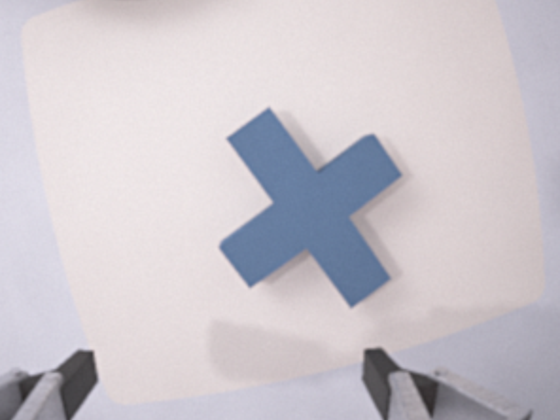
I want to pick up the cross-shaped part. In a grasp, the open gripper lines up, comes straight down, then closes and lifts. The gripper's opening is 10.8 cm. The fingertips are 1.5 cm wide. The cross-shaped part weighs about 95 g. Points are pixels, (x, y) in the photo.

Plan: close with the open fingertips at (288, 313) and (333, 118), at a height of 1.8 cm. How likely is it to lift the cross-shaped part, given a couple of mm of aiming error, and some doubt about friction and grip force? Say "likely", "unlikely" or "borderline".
borderline
